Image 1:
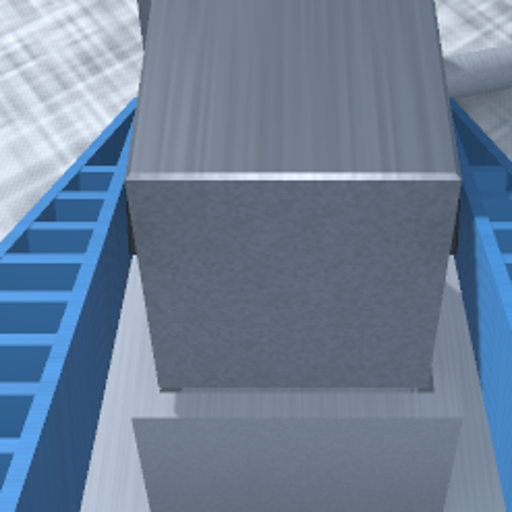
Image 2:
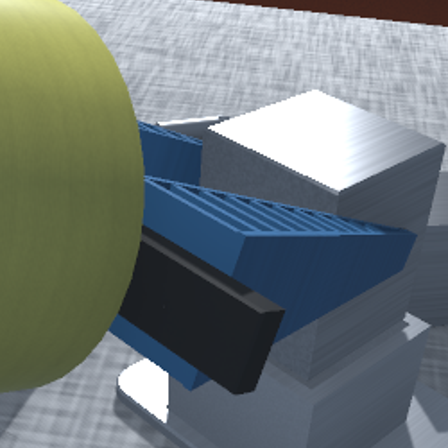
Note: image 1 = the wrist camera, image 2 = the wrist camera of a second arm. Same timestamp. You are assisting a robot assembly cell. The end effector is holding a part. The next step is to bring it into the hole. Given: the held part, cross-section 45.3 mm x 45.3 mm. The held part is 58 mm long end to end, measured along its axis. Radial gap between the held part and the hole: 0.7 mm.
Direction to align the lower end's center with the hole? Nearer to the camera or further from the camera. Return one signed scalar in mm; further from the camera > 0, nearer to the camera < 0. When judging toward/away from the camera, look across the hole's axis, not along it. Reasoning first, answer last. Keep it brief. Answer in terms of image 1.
Image 1: lower end at (293, 270), hole at (296, 270)
Image 2: lower end at (298, 314), hole at (302, 318)
Let g be the gap along the axis, d the offset away from image 1's camera, and s the offset to the right in image 1
s ≈ -0.7 mm
In image 1 it looks 0.0 mm out along the axis: 0.54 g + 0.84 d = 0.0
In image 2 it looks 1.1 mm out along the axis: 0.82 g + 0.47 d - 0.34 s = 1.1
Solving: g = 1.7 mm, d = -1.1 mm
So: 1.1

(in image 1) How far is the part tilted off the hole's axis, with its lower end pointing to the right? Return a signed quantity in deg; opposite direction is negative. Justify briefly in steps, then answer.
Lower end at (293, 270)
50 mm back along its center line: (293, 88)
If it were straight, that would be at (293, 88)
The difference has a component of 0.0 px to the right
At about 6.44 px/mm, that's 0.0 / 6.44 = 0.0 mm
Its upper end leans asin(0.0 / 50) = 0° that way
So: 0

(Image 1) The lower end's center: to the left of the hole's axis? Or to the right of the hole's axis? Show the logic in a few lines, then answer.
Lower end at (293, 270), hole at (296, 270)
Gap along the axis ≈ 1.7 mm
Pushed straight in, it lands at (293, 275)
Its miss has a component of 3.6 px to the left
Scale that way ≈ 5.35 px/mm
Offset = 3.6 / 5.35 = 0.7 mm
So: Left

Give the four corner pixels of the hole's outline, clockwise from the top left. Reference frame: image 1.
(182, 169), (410, 169), (434, 392), (159, 392)

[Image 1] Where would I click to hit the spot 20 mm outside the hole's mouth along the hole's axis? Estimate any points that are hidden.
(297, 206)

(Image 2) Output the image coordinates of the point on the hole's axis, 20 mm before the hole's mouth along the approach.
(310, 262)

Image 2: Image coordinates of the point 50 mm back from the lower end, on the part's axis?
(321, 162)

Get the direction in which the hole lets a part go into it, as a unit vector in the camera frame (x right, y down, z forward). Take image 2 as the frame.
[-0.07, 0.81, 0.59]

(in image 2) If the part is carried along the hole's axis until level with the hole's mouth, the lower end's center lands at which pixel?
(298, 318)
